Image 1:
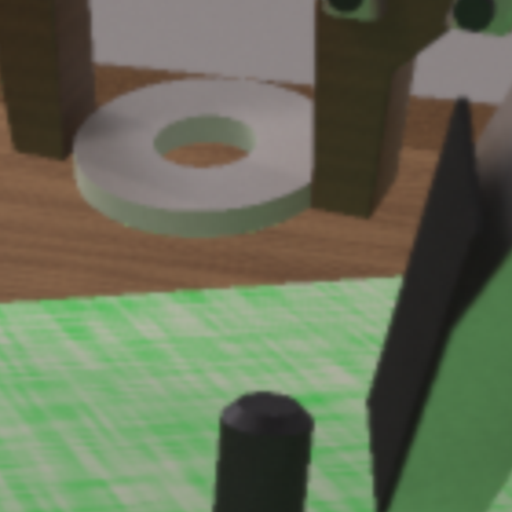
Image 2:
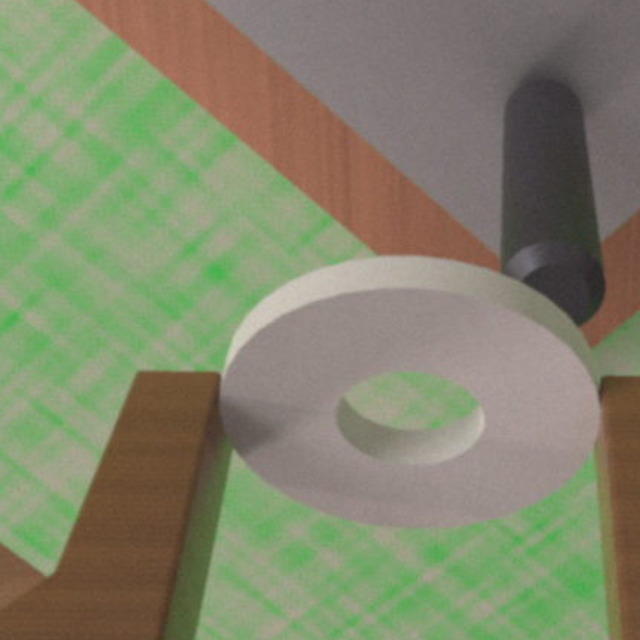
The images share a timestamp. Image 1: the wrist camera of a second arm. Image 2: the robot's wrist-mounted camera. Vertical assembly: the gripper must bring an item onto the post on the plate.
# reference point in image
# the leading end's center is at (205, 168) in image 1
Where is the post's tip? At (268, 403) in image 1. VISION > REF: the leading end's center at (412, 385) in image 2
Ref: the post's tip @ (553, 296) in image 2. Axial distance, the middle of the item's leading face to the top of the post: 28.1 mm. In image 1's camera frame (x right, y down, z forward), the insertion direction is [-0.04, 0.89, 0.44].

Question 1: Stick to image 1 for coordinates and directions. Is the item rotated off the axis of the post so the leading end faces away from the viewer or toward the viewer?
Away
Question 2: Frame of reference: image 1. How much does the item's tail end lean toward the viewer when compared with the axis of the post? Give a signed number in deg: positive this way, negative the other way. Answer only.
15
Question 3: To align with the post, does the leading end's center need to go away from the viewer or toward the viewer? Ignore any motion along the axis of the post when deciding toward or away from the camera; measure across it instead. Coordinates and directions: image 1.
Toward
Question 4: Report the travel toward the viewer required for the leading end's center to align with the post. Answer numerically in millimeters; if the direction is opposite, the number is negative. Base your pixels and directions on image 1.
11.4
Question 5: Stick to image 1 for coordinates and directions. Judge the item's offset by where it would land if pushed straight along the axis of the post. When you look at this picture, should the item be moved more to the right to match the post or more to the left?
right
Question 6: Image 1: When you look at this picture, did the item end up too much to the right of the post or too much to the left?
left
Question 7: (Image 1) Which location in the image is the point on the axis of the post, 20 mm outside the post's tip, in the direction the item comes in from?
(282, 259)
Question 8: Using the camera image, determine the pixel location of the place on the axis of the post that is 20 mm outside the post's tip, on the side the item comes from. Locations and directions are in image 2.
(558, 398)
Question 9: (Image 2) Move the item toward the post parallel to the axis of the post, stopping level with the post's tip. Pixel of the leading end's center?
(430, 242)
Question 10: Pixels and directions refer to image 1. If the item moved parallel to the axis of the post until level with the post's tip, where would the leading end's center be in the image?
(190, 366)
